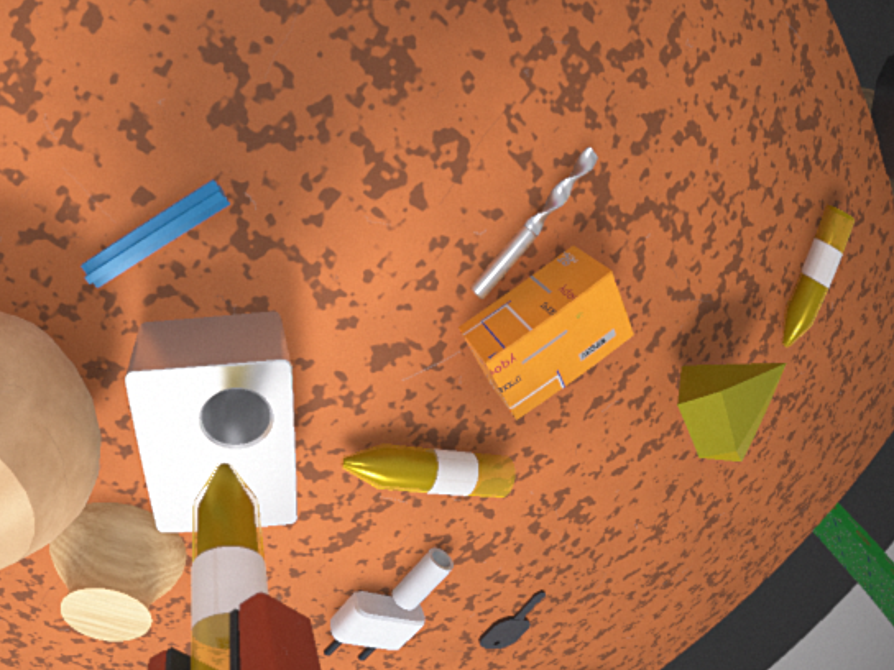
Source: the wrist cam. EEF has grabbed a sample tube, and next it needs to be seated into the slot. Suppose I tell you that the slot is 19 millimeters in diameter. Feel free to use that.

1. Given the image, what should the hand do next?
Tilt the sample tube's rear end 6° toward the viewer, pivoting on its tip. Shift the sample tube 3 mm to the right and 4 mm toward the viewer. Then push it straight in.
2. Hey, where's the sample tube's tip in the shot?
(224, 465)
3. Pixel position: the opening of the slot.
(236, 419)
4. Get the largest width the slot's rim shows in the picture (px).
69
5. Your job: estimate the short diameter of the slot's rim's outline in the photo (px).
56
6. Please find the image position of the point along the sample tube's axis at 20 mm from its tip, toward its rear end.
(226, 524)
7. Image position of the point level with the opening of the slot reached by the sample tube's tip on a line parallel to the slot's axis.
(223, 433)
